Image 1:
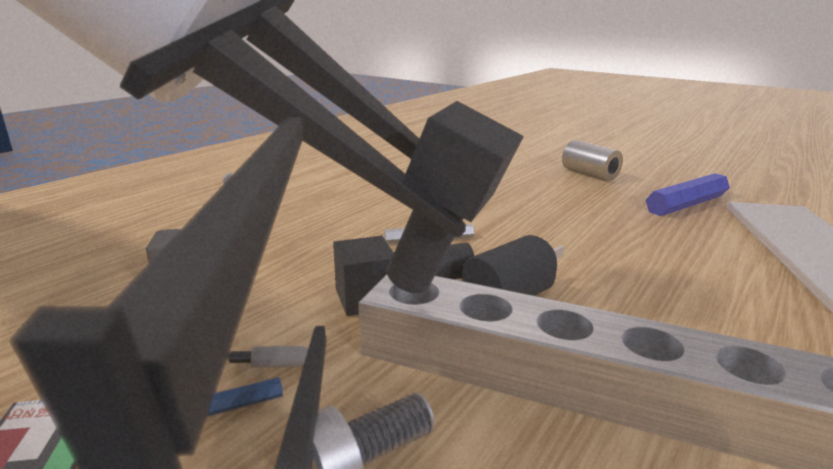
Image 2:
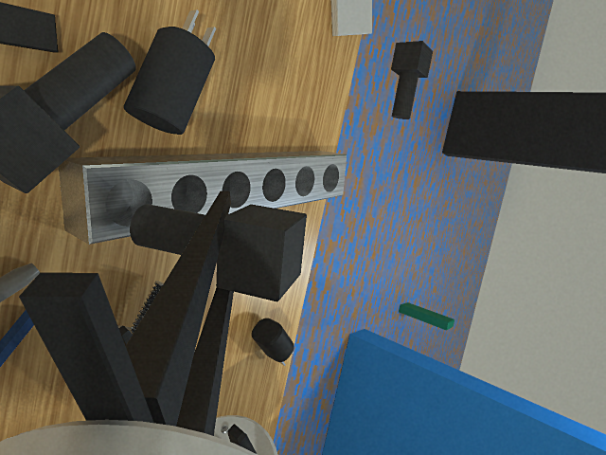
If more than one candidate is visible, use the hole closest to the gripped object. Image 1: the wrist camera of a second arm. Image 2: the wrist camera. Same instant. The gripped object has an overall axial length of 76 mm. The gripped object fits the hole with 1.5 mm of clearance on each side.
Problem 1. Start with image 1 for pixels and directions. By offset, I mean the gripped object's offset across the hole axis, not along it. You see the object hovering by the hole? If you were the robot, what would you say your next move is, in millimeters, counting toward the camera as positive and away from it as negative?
-8.3 mm
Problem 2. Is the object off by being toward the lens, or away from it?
Toward the lens, 8.3 mm.
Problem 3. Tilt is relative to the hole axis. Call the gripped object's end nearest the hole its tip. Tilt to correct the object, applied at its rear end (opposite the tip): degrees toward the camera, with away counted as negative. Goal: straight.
-11°
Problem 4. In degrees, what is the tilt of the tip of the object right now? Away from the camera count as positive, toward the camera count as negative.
+11°
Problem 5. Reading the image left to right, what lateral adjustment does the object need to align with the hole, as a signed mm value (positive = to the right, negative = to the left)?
+2.7 mm
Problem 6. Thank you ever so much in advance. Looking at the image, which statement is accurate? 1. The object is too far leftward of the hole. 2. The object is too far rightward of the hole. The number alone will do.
1
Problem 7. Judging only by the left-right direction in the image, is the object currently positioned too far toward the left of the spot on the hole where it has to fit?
Yes
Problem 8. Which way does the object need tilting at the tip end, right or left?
Right
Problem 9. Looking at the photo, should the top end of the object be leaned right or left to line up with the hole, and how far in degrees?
Left, 20°
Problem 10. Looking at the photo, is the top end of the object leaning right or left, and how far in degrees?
Right, 20°
